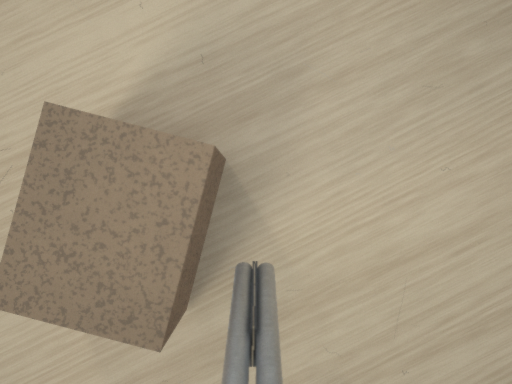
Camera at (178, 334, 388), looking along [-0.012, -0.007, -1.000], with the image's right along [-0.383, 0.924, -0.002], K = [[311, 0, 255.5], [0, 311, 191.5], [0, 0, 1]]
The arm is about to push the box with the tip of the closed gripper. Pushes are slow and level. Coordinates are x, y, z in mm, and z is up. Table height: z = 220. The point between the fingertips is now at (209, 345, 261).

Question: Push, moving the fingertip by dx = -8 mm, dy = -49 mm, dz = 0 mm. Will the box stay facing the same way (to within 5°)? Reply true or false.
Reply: false

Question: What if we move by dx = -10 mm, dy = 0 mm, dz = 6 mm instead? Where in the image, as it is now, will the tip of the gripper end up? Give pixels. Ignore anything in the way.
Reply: (264, 257)

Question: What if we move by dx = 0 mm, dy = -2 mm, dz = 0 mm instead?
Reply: (251, 275)
